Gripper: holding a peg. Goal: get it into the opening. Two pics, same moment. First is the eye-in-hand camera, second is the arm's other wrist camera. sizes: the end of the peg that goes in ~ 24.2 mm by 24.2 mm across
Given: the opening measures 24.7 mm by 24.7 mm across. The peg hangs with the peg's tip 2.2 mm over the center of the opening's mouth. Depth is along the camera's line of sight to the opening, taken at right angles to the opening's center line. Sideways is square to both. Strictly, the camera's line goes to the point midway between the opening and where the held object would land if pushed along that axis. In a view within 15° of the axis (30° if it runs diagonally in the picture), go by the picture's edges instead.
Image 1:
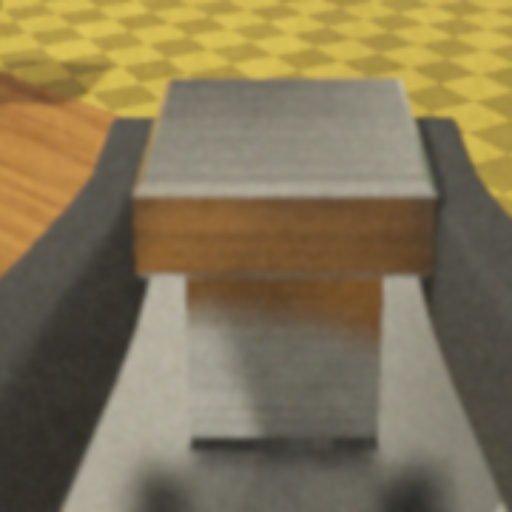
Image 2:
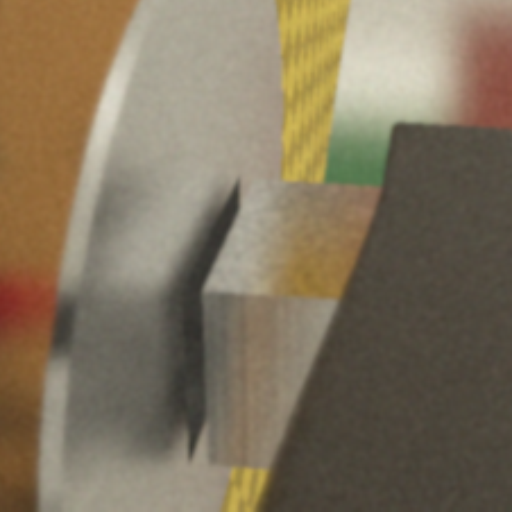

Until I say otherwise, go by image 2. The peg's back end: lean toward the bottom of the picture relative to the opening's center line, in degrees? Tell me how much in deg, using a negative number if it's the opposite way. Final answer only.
0.0
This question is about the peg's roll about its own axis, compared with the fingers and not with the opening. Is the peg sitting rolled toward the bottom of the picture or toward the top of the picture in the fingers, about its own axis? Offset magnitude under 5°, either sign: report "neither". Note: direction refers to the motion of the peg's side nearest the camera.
neither
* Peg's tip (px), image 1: (284, 375)
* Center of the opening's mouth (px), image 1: (284, 388)
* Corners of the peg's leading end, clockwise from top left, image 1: (204, 323), (364, 323), (378, 435), (190, 435)
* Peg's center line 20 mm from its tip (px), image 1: (284, 251)
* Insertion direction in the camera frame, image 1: [0.00, 0.94, 0.35]
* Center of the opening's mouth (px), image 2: (216, 309)
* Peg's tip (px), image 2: (233, 310)
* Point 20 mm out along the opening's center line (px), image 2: (370, 319)
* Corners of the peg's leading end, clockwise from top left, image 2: (254, 178), (256, 324), (208, 465), (202, 290)
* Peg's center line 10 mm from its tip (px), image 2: (310, 315)
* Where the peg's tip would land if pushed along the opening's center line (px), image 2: (216, 309)
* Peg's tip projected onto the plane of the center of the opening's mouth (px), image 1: (284, 388)
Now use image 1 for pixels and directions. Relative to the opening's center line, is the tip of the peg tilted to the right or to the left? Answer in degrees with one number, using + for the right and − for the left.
0.0
